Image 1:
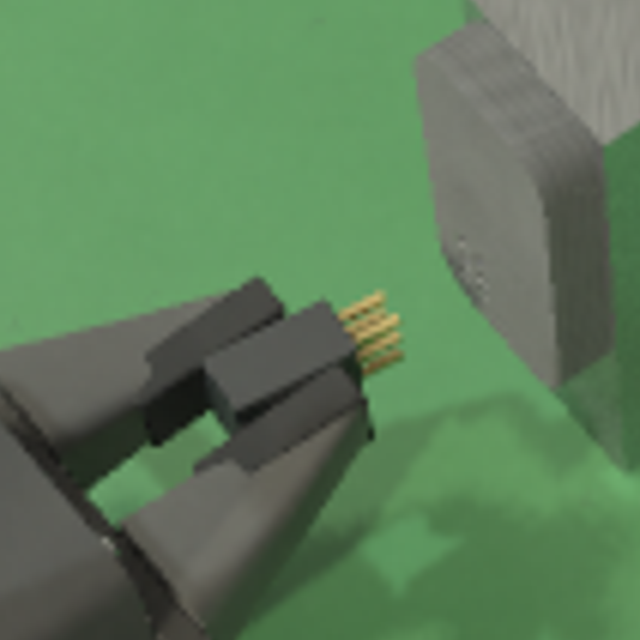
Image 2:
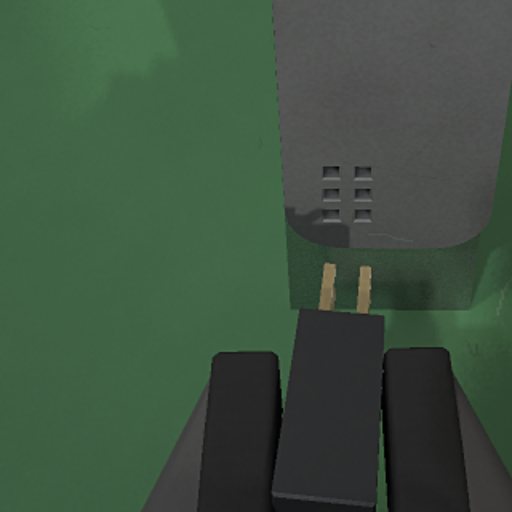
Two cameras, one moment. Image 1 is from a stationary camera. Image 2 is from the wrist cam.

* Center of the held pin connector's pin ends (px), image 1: [392, 325]
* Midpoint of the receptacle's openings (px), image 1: [473, 268]
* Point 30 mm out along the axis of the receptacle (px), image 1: [323, 365]
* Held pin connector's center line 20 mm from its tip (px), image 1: [284, 380]
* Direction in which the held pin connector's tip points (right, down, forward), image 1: [0.84, -0.46, 0.28]
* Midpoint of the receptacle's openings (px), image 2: [347, 195]
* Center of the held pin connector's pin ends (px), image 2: [347, 292]
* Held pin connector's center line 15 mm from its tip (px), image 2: [337, 393]
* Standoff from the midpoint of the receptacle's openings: 16.4 mm
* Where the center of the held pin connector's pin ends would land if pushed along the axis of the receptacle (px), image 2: [347, 199]
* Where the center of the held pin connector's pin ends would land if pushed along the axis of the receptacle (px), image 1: [473, 272]
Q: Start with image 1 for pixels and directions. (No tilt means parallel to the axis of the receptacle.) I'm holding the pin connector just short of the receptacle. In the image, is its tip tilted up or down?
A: Down
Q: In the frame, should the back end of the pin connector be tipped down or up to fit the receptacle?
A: down
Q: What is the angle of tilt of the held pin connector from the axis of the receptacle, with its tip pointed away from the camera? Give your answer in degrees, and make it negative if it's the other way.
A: 0.4
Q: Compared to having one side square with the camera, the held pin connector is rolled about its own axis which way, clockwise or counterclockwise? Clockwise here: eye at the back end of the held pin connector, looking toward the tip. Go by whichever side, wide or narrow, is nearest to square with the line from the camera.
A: Counterclockwise
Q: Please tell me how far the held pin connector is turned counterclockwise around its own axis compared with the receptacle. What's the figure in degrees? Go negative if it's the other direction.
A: 0.0
